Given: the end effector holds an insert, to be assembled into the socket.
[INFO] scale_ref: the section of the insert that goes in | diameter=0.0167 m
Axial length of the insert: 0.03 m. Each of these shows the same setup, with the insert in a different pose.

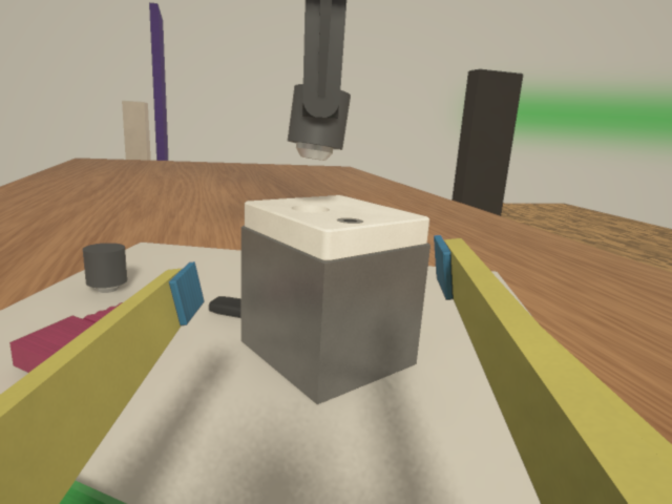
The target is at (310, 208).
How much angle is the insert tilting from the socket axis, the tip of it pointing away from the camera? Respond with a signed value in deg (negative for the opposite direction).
-6

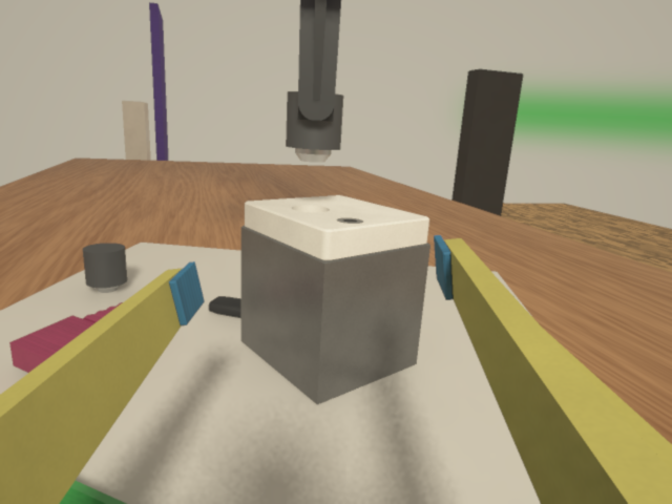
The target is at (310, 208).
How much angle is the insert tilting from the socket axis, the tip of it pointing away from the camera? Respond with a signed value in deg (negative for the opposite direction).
0

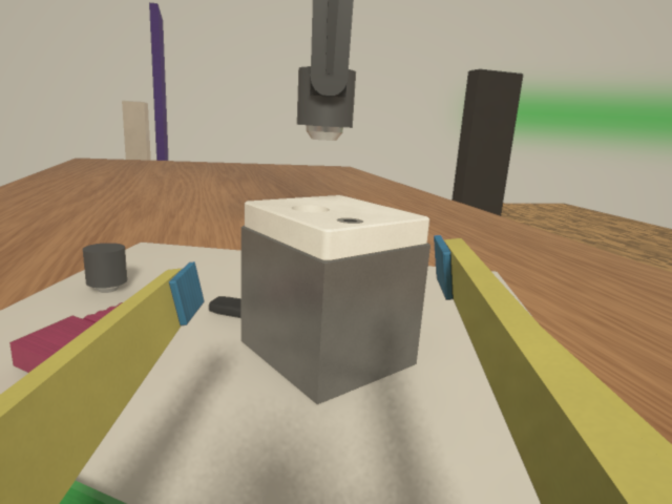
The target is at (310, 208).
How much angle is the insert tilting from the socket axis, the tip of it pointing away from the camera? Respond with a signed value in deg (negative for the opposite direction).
0

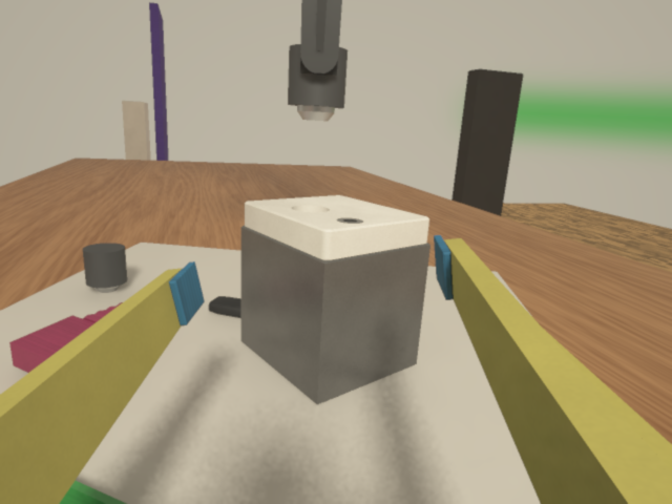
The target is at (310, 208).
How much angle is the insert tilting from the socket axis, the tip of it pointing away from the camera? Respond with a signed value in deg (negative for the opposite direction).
0

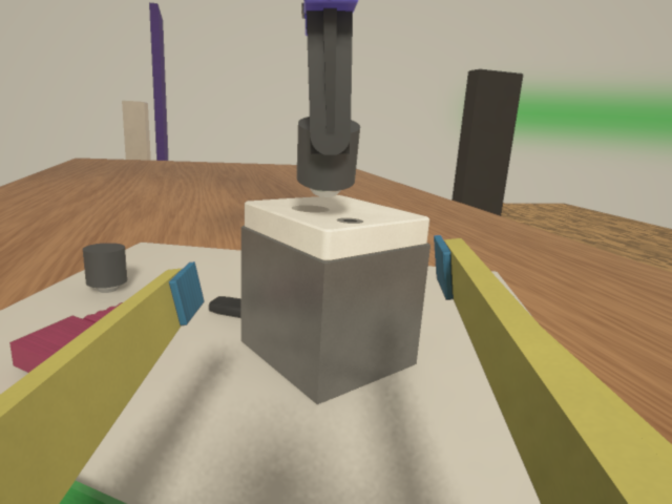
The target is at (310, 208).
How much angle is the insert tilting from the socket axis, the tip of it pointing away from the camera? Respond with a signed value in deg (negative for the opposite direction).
16

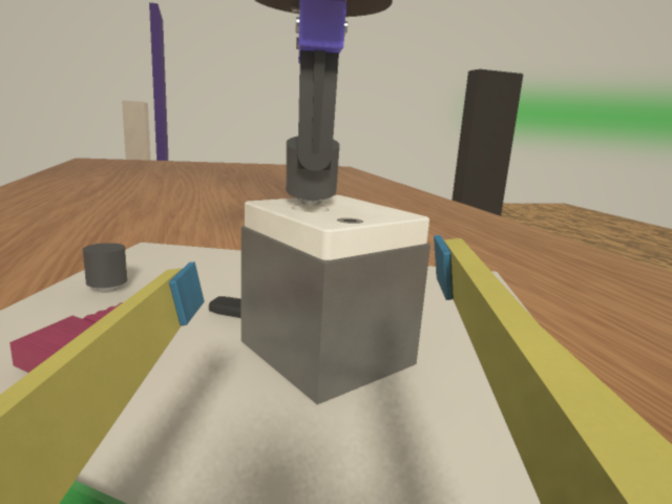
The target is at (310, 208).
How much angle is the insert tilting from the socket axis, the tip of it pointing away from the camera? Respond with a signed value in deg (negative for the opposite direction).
16

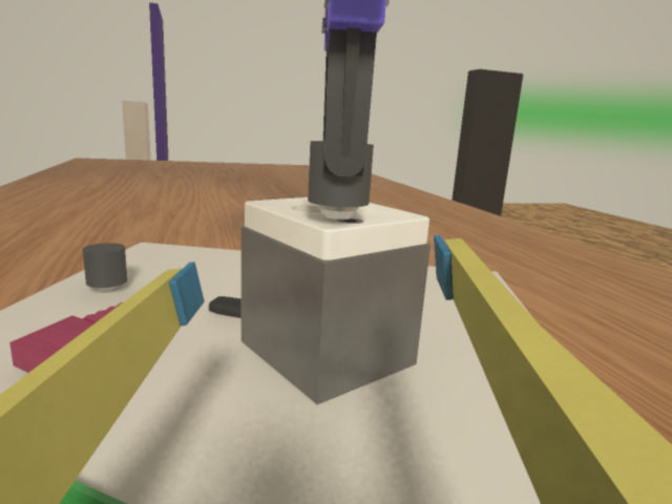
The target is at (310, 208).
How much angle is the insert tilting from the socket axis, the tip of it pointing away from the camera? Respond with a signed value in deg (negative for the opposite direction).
-1

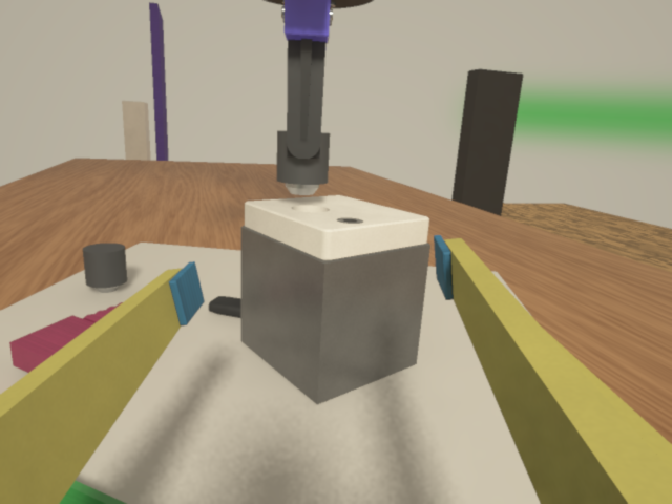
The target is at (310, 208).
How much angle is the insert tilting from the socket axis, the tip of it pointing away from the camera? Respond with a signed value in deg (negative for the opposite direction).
-1
